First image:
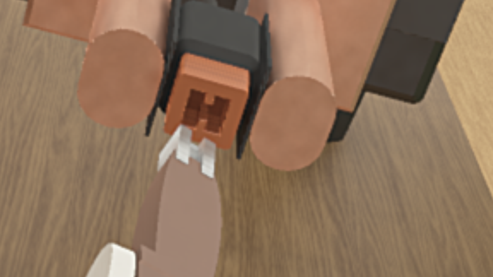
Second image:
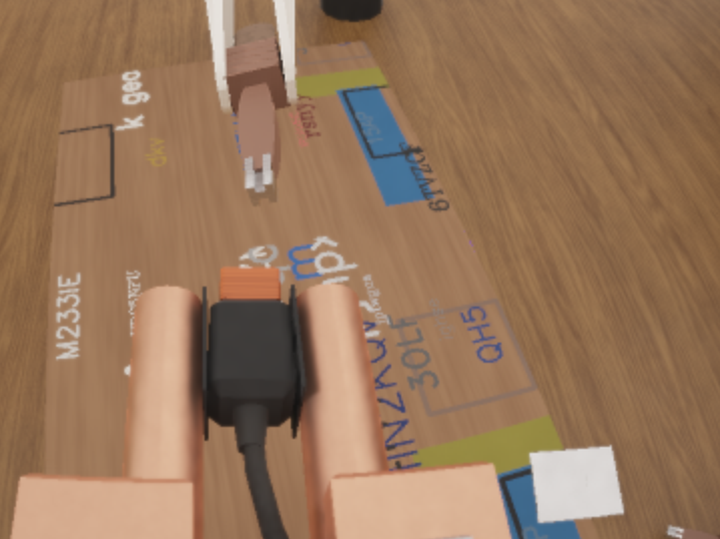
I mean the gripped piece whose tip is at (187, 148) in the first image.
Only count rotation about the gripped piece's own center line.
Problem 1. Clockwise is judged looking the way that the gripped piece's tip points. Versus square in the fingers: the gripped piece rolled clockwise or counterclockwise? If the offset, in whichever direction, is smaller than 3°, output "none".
Clockwise
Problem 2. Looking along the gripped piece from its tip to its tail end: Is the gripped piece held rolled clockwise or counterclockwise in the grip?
Counterclockwise
